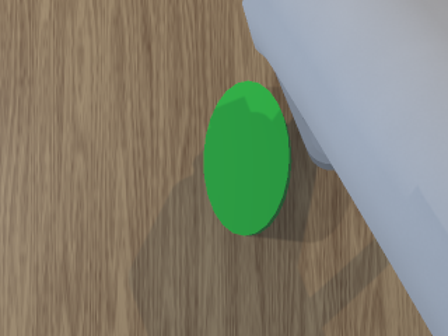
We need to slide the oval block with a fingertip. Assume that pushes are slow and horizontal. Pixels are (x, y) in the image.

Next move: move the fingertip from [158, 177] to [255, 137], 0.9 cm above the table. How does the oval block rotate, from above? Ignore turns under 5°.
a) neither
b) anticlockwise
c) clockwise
c

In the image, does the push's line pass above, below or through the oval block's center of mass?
Above it

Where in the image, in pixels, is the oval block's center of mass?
[248, 159]
